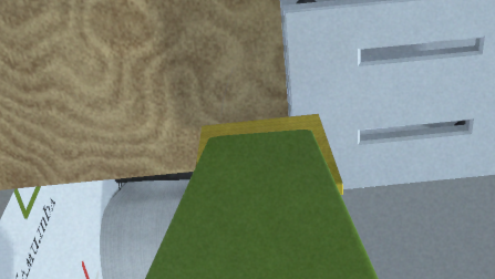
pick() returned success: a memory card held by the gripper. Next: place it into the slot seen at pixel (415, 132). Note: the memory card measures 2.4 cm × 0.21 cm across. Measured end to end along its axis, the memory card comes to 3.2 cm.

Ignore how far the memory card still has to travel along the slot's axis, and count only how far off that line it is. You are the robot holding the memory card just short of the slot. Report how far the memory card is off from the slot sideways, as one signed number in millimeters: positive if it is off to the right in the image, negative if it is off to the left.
-31.6 mm
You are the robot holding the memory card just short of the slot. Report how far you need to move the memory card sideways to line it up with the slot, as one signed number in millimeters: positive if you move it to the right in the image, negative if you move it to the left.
+31.6 mm
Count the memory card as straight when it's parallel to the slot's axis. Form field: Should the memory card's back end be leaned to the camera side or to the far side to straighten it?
The back end should be leaned 13.4° to the far side.
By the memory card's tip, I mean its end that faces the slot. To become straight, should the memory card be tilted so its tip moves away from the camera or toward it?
It should be tilted so its tip moves toward the camera.
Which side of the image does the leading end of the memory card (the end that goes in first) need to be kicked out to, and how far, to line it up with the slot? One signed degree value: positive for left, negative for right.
-3.4°
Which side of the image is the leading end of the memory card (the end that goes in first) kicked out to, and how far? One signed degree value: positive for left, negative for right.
3.4°
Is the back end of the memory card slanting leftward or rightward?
It slants rightward.
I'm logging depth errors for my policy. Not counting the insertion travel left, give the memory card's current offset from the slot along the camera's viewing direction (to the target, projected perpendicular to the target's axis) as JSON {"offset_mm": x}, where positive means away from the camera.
{"offset_mm": -17.6}
